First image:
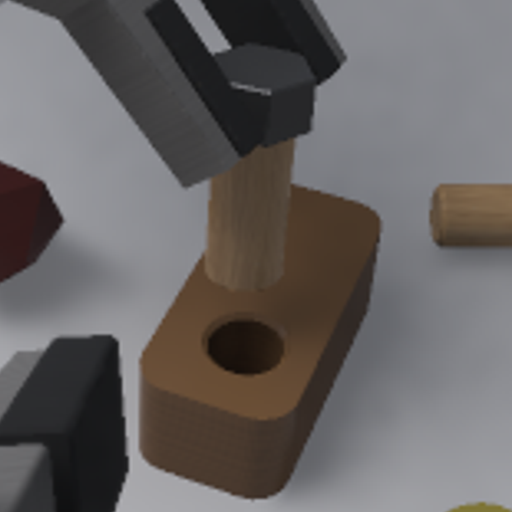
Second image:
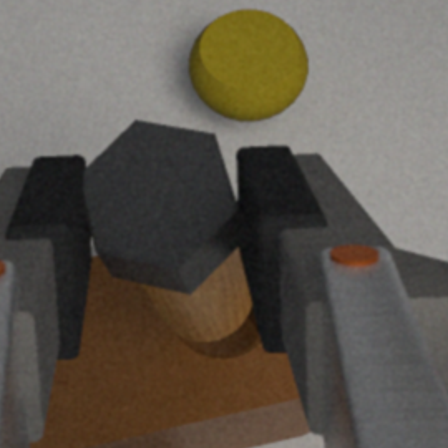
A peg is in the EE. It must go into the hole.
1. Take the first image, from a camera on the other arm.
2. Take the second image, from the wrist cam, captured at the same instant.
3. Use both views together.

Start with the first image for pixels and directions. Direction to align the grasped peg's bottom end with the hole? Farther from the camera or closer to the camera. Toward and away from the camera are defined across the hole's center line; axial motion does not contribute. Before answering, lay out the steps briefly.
The first image: tip at [242, 274], hole at [246, 343]
The second image: tip at [205, 296], hole at [220, 308]
Let g be the gap along the axis, d the offset away from the first image's camera, and s the offset to the right in the first image
s ≈ -1.9 mm
In the first image it looks 14.2 mm out along the axis: 0.7 g + 0.72 d = 14.2
In the second image it looks 1.7 mm out along the axis: 0.37 g - 0.55 d + 0.75 s = 1.7
Solving: g = 15.4 mm, d = 4.7 mm
Answer: closer
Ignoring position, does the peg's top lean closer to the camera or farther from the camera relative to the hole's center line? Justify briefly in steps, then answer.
Tip at [242, 274]
30 mm back along its center line: [253, 146]
If it were straight, that would be at [251, 161]
The difference has a component of 16.4 px farther from the camera
At about 3.18 px/mm, that's 16.4 / 3.18 = 5.2 mm
Its top leans asin(5.2 / 30) = 10° that way, so its tip points closer to the camera
Answer: farther
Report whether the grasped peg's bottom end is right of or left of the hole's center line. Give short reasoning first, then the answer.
Tip at [242, 274], hole at [246, 343]
Gap along the axis ≈ 15.6 mm
Pushed straight in, it lands at [238, 326]
Its miss has a component of 8.9 px left
Scale that way ≈ 4.7 px/mm
Offset = 8.9 / 4.7 = 1.9 mm
Answer: left
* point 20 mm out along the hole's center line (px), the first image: [252, 274]
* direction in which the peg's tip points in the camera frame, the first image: [-0.05, 0.83, 0.55]
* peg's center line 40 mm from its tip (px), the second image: [164, 210]
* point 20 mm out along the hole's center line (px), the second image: [223, 263]
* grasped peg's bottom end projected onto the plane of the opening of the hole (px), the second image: [204, 329]
